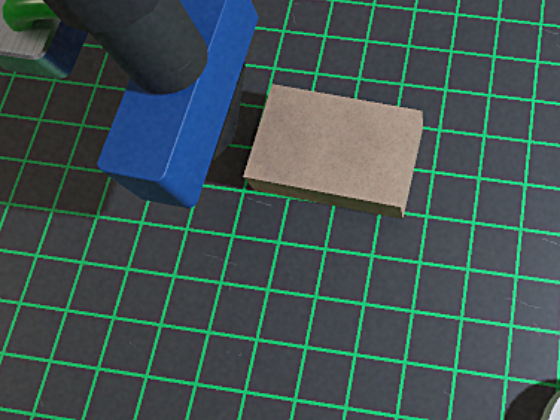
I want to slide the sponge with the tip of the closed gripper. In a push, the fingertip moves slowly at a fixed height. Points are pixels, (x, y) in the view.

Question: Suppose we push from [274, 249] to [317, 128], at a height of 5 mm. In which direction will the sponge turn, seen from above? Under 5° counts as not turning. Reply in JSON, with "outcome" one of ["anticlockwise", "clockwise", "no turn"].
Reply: {"outcome": "clockwise"}

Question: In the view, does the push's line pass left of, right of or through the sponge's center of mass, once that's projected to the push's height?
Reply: Left of it
